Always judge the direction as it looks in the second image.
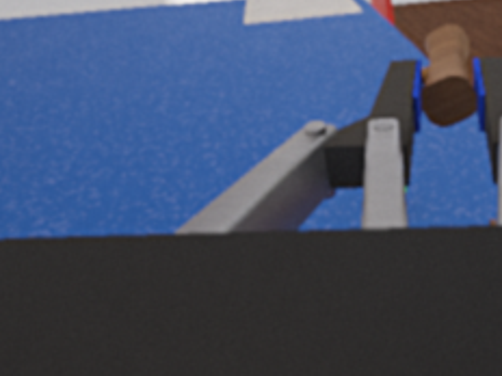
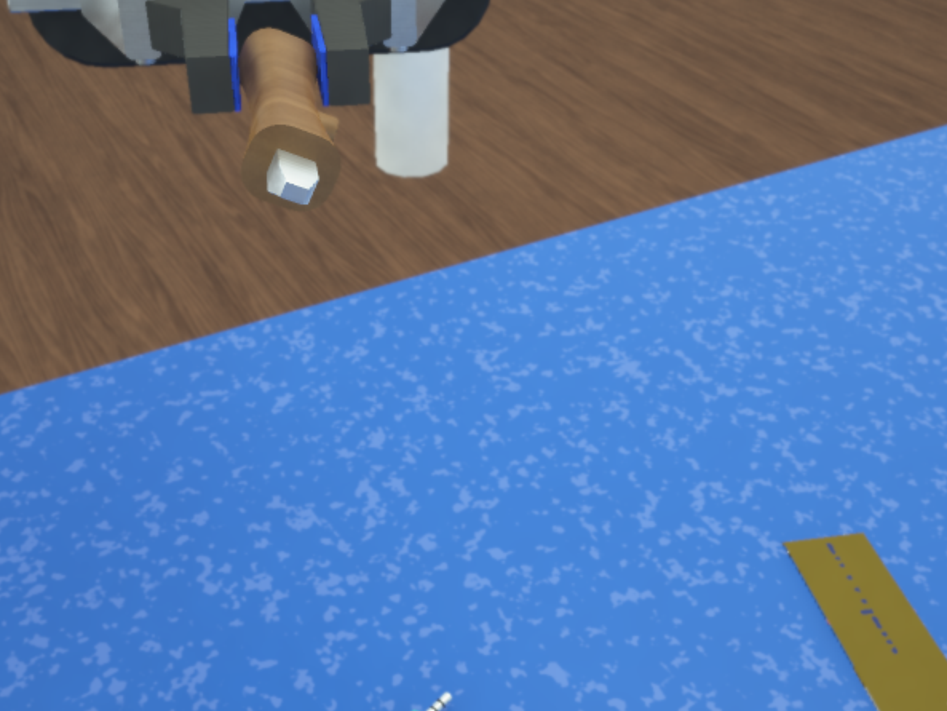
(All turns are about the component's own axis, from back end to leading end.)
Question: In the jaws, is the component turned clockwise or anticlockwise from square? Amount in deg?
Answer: 25.3 degrees clockwise
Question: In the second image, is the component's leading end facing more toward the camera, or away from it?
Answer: Toward
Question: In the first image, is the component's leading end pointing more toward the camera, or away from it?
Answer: Away
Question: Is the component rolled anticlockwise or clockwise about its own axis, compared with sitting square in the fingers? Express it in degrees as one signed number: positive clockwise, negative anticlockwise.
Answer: 25.3
